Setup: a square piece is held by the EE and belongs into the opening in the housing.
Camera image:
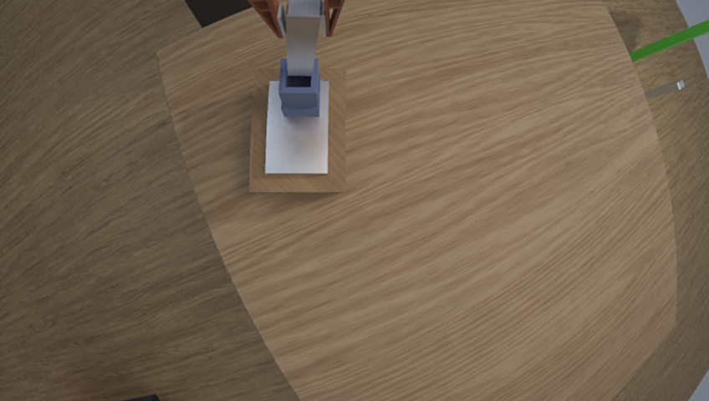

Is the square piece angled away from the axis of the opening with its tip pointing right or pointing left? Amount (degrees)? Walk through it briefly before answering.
Tip at [300, 65]
50 mm back along its center line: [302, 29]
If it were straight, that would be at [296, 30]
The difference has a component of 6.4 px right
At about 1.77 px/mm, that's 6.4 / 1.77 = 3.6 mm
Its rear end leans asin(3.6 / 50) = 4° that way, so its tip points left
Answer: Left, 4°
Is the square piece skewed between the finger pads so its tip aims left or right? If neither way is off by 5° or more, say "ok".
Left
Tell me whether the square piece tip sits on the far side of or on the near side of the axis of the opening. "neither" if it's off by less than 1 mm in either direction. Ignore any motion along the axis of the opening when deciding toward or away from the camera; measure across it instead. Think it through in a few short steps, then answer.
Tip at [300, 65], opening at [298, 75]
Gap along the axis ≈ 10.8 mm
Pushed straight in, it lands at [301, 71]
Its miss has a component of 3.6 px to the far side
Scale that way ≈ 1.2 px/mm
Offset = 3.6 / 1.2 = 3.0 mm
Answer: Far side
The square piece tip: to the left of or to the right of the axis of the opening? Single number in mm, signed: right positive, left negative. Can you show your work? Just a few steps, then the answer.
Tip at [300, 65], opening at [298, 75]
Gap along the axis ≈ 10.8 mm
Pushed straight in, it lands at [301, 71]
Its miss has a component of 3.1 px right
Scale that way ≈ 1.34 px/mm
Offset = 3.1 / 1.34 = 2.3 mm
Answer: 2.3
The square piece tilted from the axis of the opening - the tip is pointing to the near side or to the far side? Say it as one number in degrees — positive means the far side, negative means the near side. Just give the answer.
0
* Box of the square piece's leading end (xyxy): [289, 55, 311, 75]
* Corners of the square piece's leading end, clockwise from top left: [290, 55], [311, 56], [310, 75], [289, 74]
